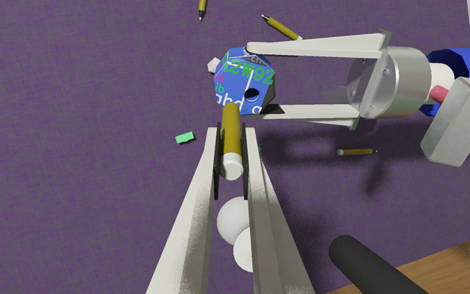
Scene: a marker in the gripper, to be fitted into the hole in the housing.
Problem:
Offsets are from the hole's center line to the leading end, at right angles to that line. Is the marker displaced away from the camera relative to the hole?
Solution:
No
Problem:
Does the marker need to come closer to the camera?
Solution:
No.
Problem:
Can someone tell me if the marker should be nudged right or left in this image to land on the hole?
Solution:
It should be nudged right.
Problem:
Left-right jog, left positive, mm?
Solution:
-16.1 mm
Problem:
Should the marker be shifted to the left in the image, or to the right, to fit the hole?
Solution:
It should be shifted to the right.
